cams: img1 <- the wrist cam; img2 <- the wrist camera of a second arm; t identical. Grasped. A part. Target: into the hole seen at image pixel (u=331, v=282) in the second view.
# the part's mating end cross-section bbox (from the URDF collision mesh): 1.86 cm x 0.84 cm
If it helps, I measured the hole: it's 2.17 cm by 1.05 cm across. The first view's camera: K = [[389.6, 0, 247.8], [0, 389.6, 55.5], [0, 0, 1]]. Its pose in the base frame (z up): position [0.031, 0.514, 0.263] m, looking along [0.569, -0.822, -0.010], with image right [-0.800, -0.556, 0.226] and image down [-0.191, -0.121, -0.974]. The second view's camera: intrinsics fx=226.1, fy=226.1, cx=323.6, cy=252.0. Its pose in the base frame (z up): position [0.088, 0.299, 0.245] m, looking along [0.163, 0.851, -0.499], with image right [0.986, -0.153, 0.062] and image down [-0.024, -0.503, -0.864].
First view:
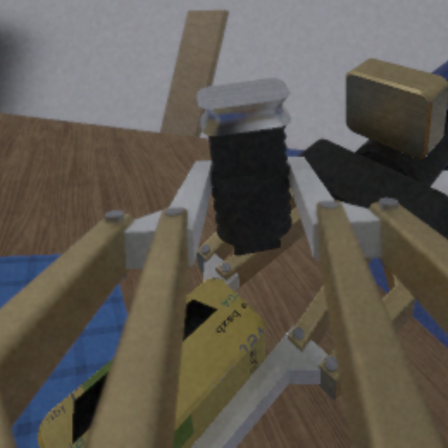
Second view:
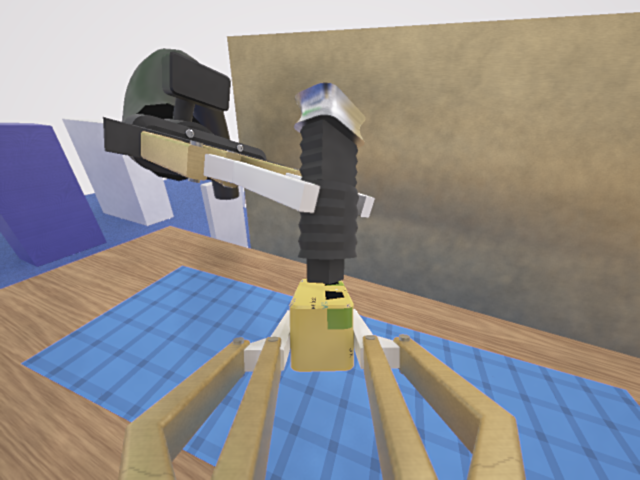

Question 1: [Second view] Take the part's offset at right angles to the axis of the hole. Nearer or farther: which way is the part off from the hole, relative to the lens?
Nearer
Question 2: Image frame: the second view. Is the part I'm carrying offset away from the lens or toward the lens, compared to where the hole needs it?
It's offset toward the lens.
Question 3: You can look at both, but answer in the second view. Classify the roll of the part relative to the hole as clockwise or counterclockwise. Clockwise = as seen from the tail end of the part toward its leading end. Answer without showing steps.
Clockwise
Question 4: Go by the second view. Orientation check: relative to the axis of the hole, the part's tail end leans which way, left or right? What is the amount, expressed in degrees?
2 degrees right
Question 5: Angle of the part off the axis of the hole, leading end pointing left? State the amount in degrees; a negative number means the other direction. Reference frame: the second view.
2
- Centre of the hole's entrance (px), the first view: (100, 397)
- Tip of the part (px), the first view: (256, 244)
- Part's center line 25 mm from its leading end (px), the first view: (251, 194)
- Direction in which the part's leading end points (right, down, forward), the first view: [0.07, 0.93, 0.35]
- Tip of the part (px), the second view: (328, 280)
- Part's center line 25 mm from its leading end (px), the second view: (329, 220)
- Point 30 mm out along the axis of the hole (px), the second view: (331, 240)
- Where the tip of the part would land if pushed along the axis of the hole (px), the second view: (328, 315)
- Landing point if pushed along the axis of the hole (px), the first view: (257, 270)
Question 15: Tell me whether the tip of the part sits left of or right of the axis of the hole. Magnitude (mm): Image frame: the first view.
61.4 mm right
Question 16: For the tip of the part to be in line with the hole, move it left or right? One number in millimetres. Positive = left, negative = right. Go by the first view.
61.4
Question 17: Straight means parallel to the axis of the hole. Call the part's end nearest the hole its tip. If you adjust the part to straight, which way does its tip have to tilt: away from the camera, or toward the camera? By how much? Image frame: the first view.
Away from the camera, 2 degrees
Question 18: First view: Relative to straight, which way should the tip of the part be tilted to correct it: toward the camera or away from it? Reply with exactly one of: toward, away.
away
